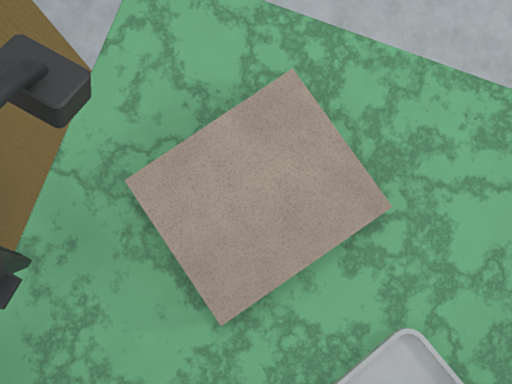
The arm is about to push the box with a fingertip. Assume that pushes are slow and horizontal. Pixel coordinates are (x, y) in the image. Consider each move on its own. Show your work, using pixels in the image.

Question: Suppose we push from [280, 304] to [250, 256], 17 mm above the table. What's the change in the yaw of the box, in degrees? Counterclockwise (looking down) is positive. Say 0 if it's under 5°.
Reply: Center of mass: [257, 196]
Looking along the push, its line passes 40 mm left of the center of mass.
Pushing on the left turns it clockwise.
Answer: -11

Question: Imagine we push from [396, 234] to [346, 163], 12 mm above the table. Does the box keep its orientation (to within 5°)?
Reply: Center of mass: [257, 196]
Looking along the push, its line passes 99 mm right of the center of mass.
Pushing on the right turns it counterclockwise.
Answer: No

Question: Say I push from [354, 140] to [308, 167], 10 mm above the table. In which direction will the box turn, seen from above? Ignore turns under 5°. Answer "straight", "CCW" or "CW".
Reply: Center of mass: [257, 196]
Looking along the push, its line passes 1 mm right of the center of mass.
That leaves almost no lever to turn it.
Answer: straight
